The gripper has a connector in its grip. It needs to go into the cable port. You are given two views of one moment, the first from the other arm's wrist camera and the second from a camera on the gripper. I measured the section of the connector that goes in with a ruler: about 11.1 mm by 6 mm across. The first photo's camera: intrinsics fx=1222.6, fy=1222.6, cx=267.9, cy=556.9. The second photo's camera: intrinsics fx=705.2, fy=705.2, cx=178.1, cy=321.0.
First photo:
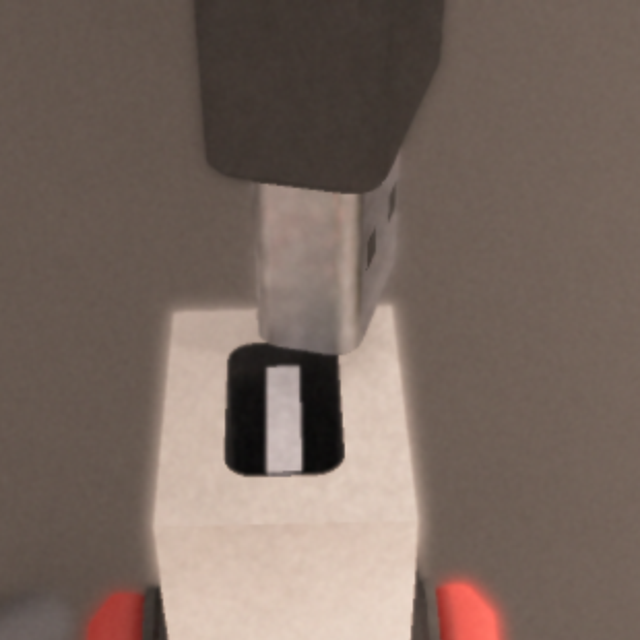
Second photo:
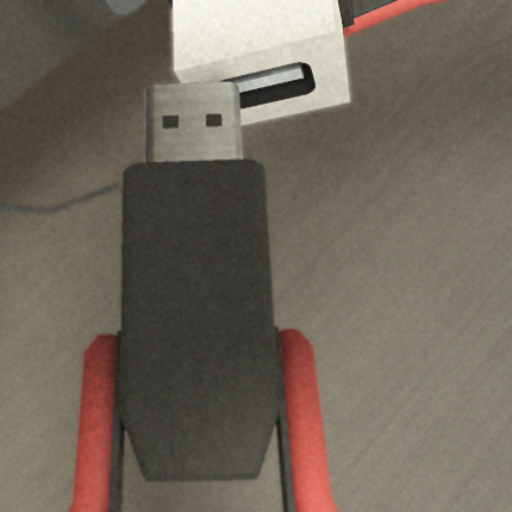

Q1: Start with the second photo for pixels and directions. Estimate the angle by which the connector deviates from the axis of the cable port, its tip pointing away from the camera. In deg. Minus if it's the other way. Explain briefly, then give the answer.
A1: If it were straight, the connector would be seen about 54° from end-on
It's seen about 54° from end-on
Its tail end leans 54 - 54 = 0°
So: 0
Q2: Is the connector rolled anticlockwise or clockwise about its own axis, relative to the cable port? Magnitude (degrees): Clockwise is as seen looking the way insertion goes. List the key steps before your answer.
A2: Across its tip, its midline runs from (145, 99) to (238, 95)
Matched to the cable port, that would run from (148, 107) to (237, 87)
So it's rolled about 17° clockwise
So: 17° clockwise
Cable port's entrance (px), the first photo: (283, 405)
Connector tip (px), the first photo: (329, 297)
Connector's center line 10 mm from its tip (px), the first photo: (329, 136)
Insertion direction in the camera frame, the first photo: [0.04, 0.69, 0.72]
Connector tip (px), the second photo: (191, 97)
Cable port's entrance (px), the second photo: (265, 87)
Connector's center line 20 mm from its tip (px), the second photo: (195, 252)
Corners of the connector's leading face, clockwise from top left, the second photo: (143, 83), (239, 79), (237, 110), (147, 114)
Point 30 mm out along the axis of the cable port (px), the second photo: (280, 326)
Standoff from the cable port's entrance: 1.2 mm
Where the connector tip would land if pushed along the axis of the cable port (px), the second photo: (191, 89)
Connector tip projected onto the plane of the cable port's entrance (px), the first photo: (329, 313)
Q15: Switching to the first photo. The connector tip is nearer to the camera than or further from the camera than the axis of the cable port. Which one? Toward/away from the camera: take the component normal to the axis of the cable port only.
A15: Further
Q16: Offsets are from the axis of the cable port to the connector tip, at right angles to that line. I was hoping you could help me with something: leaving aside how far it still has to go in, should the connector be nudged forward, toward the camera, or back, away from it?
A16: forward
